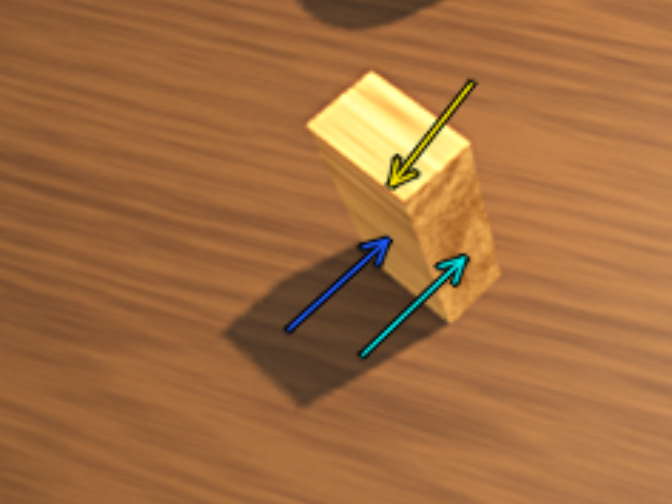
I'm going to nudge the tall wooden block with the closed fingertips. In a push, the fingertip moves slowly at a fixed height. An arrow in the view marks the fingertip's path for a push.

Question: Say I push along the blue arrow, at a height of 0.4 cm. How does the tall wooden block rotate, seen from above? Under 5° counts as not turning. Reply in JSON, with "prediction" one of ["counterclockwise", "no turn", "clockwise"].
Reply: {"prediction": "clockwise"}
